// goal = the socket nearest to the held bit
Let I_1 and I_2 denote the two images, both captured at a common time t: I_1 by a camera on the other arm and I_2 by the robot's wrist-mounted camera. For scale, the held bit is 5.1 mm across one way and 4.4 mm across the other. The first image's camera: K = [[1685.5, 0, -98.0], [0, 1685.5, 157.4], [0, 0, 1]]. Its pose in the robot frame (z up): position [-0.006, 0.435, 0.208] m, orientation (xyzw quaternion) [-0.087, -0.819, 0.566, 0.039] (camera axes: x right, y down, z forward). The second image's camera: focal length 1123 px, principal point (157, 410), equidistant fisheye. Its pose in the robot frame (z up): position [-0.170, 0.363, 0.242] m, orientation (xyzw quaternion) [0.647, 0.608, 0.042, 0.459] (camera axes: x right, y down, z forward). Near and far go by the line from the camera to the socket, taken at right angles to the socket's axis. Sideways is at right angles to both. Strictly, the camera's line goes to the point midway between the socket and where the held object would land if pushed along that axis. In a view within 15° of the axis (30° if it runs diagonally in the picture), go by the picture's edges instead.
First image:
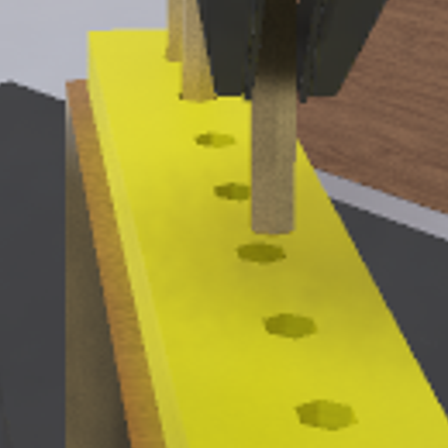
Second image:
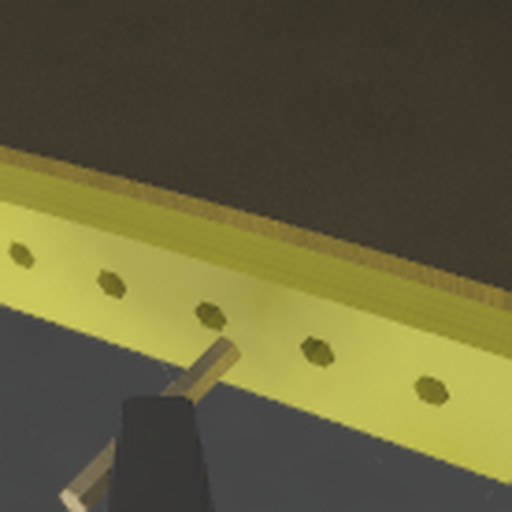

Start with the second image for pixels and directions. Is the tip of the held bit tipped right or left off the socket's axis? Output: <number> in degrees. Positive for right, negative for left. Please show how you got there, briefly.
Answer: Tip at (228, 349)
30 mm back along its center line: (97, 479)
If it were straight, that would be at (122, 489)
The difference has a component of 26.3 px left
At about 7.54 px/mm, that's 26.3 / 7.54 = 3.5 mm
Its back end leans asin(3.5 / 30) = 7° that way, so its tip points right
=> 7
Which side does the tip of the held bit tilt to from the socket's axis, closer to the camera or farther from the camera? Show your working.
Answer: Tip at (228, 349)
30 mm back along its center line: (97, 479)
If it were straight, that would be at (122, 489)
The difference has a component of 9.3 px farther from the camera
At about 3.85 px/mm, that's 9.3 / 3.85 = 2.4 mm
Its back end leans asin(2.4 / 30) = 5° that way, so its tip points closer to the camera
=> Closer
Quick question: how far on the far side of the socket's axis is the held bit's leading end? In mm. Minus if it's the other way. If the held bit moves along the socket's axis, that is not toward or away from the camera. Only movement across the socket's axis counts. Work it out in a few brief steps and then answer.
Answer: The second image: tip at (228, 349), socket at (210, 316)
The first image: tip at (272, 230), socket at (260, 252)
Let g be the gap along the axis, d the offset away from the second image's camera, and s the offset to the right in the second image
s ≈ 5.1 mm
In the second image it looks 2.0 mm out along the axis: 0.76 g + 0.65 d - 0.01 s = 2.0
In the first image it looks 1.1 mm across the axis (right is positive): -0.95 d - 0.32 s = 1.1
Solving: g = 5.2 mm, d = -2.9 mm
=> -2.9
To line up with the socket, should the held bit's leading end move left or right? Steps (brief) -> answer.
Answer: Tip at (228, 349), socket at (210, 316)
Gap along the axis ≈ 5.2 mm
Pushed straight in, it lands at (244, 327)
Its miss has a component of 33.6 px right
Scale that way ≈ 6.63 px/mm
Offset = 33.6 / 6.63 = 5.1 mm
=> Left
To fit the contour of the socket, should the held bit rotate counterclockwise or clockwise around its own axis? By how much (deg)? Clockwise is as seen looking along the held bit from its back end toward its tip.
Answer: 4° counterclockwise
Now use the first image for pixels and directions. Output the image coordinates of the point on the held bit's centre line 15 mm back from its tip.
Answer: (272, 91)
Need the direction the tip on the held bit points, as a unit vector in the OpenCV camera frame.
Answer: [0.04, 0.97, 0.22]
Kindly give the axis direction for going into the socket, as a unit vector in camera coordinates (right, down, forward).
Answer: [0.03, 0.93, 0.36]
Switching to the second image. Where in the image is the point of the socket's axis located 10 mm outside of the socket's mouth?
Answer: (178, 357)
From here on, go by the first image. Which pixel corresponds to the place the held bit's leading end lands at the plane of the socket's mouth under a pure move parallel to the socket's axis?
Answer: (270, 275)
